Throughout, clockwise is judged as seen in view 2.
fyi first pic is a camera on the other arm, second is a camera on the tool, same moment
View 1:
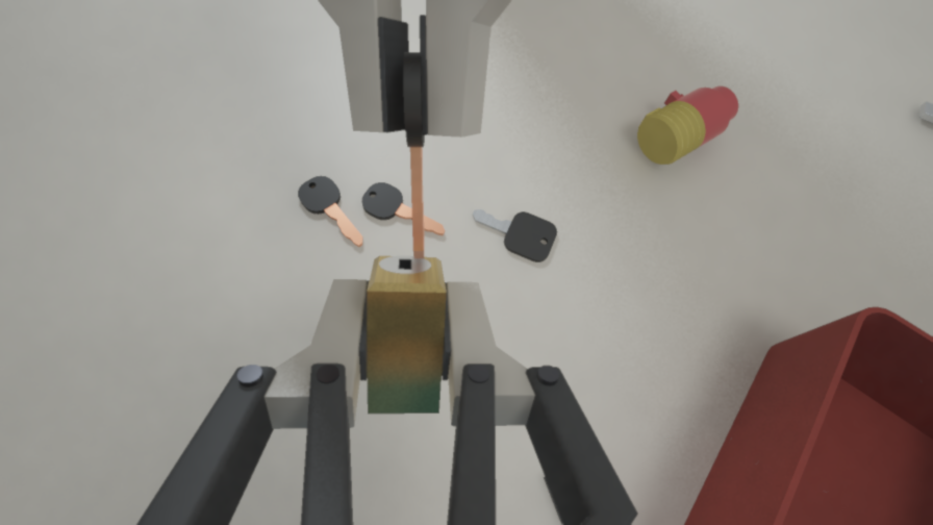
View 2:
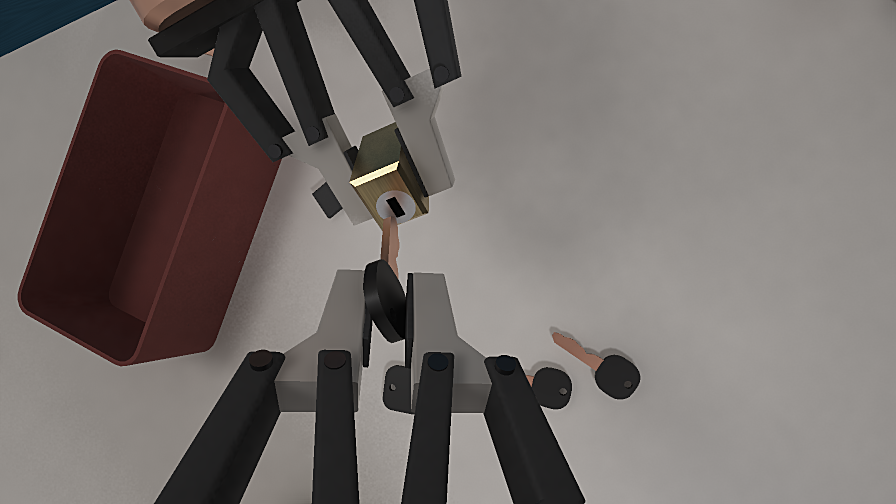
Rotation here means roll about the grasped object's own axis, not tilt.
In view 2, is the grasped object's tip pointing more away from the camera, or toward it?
away

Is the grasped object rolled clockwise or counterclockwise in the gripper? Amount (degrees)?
counterclockwise, 27 deg
